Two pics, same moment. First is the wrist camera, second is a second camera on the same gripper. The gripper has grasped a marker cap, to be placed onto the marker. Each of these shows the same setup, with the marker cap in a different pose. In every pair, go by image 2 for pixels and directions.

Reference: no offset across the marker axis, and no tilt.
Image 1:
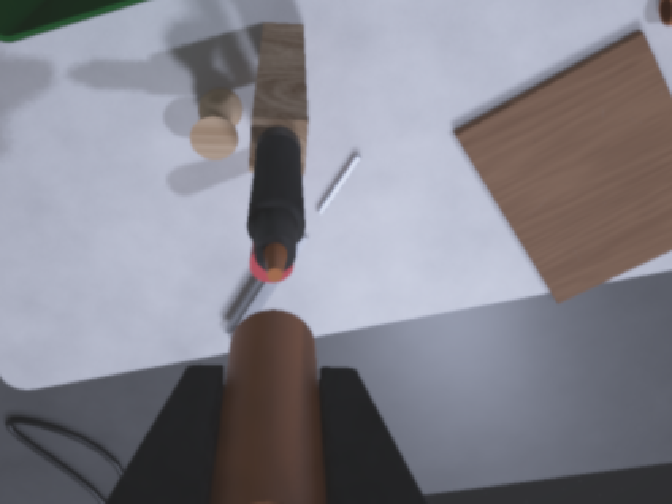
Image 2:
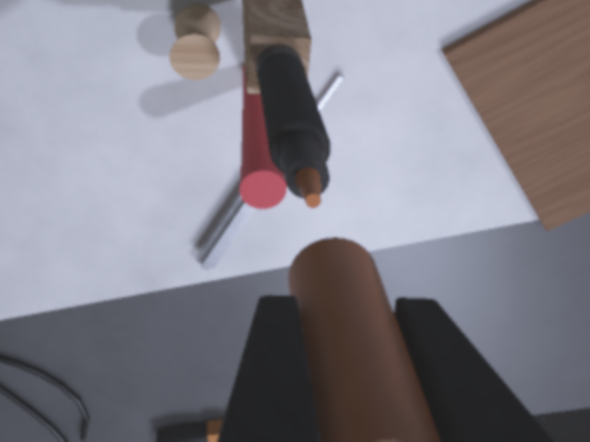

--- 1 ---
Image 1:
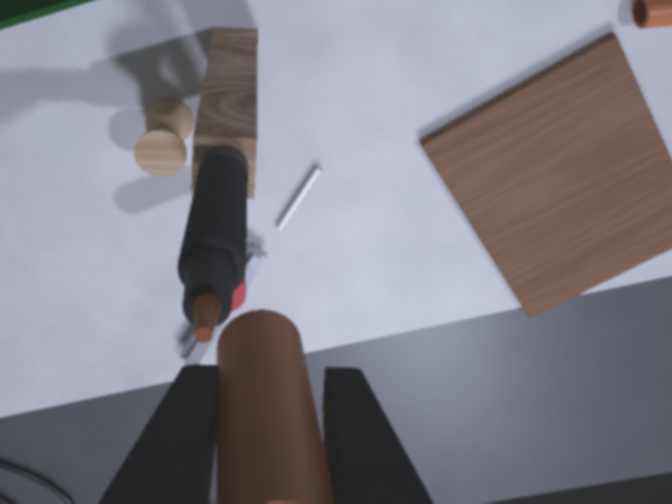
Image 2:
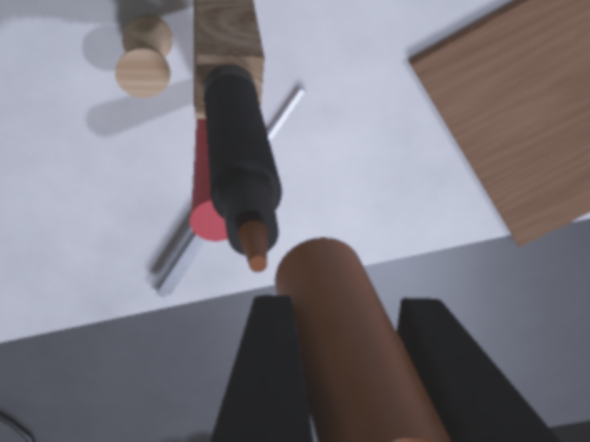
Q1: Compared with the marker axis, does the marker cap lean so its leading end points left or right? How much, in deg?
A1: 3° left

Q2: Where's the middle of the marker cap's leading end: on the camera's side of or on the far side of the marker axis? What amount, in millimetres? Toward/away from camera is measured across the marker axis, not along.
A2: 3.0 mm to the far side

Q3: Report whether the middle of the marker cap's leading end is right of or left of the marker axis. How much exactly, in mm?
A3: 9.1 mm right

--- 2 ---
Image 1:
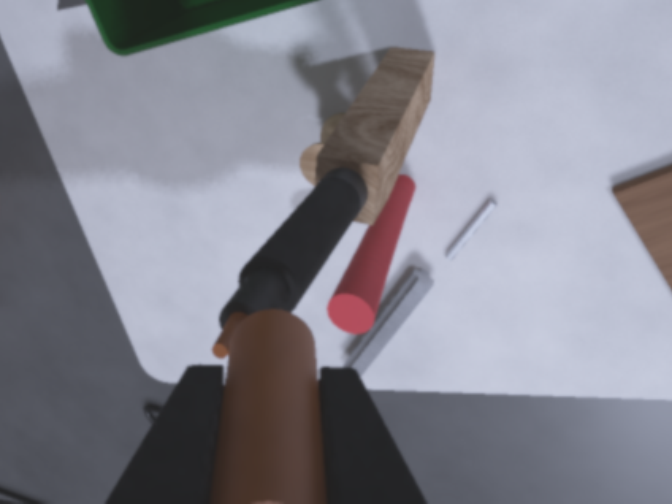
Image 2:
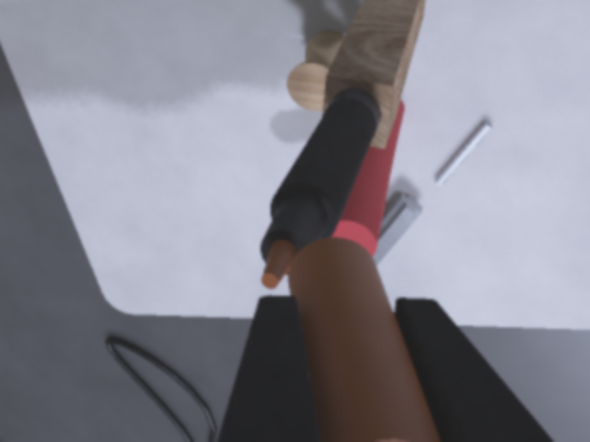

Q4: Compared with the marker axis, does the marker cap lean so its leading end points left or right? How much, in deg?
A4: 19° left

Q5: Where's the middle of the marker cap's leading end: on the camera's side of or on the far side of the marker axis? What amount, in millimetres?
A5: 8.3 mm to the camera's side

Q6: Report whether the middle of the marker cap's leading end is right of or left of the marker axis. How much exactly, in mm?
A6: 9.0 mm right

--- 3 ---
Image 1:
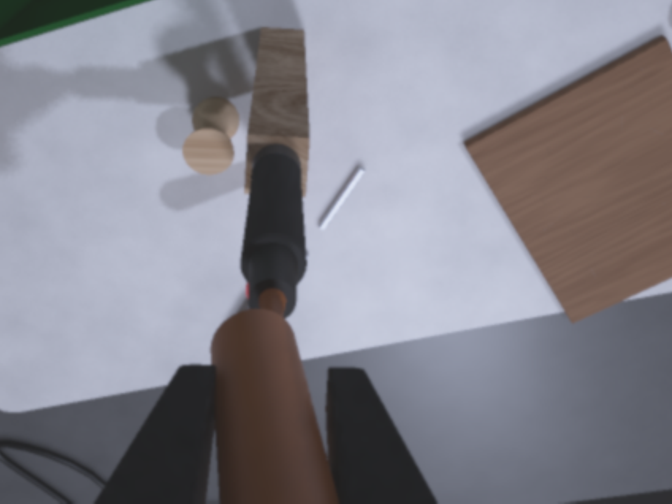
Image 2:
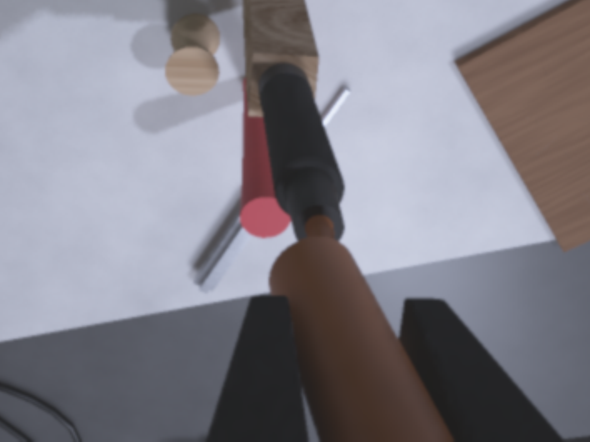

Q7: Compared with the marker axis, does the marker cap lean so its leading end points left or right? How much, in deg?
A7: 7° left

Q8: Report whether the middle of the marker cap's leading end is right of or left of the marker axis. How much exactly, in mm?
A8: 3.0 mm left

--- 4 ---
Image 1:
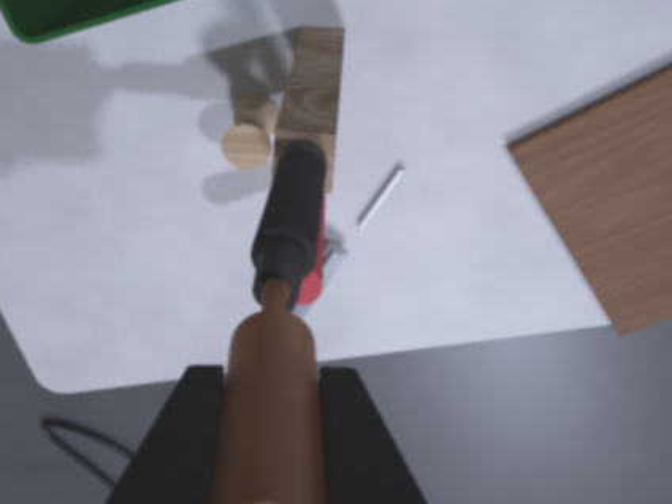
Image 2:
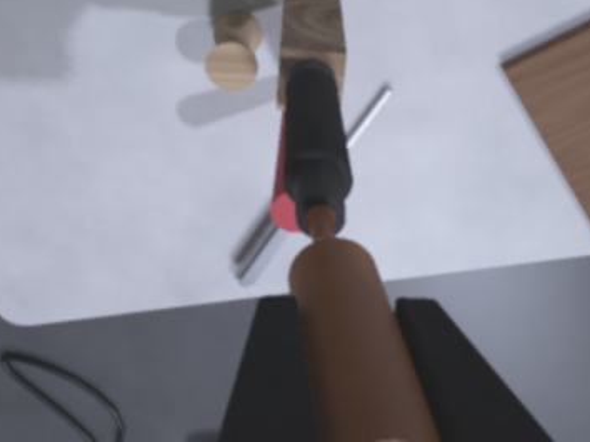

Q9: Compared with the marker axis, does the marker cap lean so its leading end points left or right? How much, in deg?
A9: 5° left

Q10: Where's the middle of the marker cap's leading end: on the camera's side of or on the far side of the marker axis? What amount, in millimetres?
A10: 1.2 mm to the far side

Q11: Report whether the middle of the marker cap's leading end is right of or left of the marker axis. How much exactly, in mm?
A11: 1.2 mm right
